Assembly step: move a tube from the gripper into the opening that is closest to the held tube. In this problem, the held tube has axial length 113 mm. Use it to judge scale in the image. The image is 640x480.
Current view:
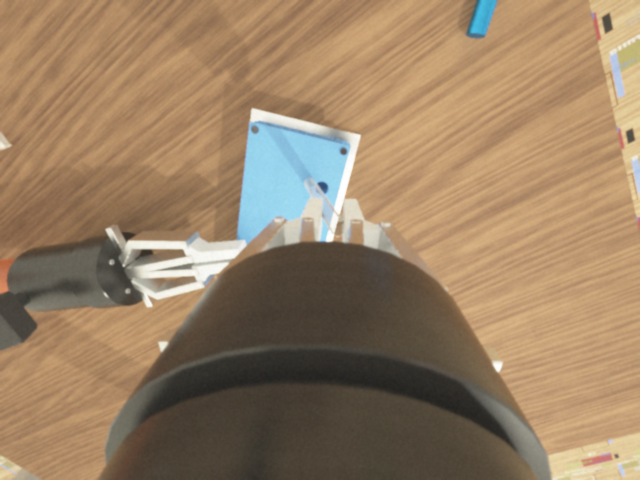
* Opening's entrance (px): (321,188)
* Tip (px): (309,182)
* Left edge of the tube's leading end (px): (304,183)
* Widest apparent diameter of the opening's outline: 14 px
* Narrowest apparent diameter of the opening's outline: 13 px
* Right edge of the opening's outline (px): (328,188)
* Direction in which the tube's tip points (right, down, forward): [-0.18, -0.42, 0.89]
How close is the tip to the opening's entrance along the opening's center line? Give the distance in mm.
Unclear from nearly end-on: about 0 to 17 mm. A look from the side would settle it.
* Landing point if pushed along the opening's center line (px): (309,182)
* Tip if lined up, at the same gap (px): (321,188)
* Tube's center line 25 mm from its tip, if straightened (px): (306,189)
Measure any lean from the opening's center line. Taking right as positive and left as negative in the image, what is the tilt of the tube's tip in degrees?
-14°
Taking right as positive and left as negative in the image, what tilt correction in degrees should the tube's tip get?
14°
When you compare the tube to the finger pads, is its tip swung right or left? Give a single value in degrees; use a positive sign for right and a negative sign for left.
-14
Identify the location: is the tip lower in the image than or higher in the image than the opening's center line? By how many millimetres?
Higher, 5.5 mm
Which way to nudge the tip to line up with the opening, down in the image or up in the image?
Down
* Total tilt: 14°
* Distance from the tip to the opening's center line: 12.9 mm
